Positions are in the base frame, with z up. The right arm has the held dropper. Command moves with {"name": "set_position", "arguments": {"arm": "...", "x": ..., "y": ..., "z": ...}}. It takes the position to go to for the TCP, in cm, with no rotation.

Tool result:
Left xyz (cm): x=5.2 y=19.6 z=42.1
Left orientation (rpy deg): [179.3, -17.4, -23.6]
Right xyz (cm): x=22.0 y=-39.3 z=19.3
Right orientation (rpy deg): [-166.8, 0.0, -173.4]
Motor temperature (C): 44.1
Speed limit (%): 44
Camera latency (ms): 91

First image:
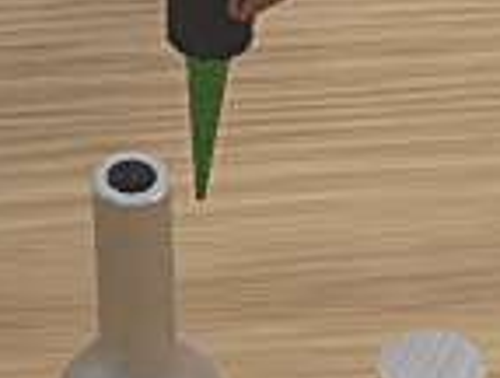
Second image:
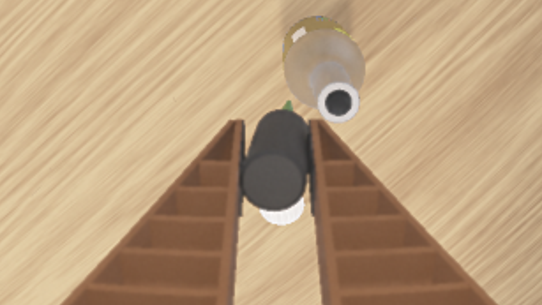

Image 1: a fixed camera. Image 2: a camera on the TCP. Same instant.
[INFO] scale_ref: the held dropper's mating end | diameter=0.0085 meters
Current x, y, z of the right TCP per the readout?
x=22.0 y=-39.3 z=19.3
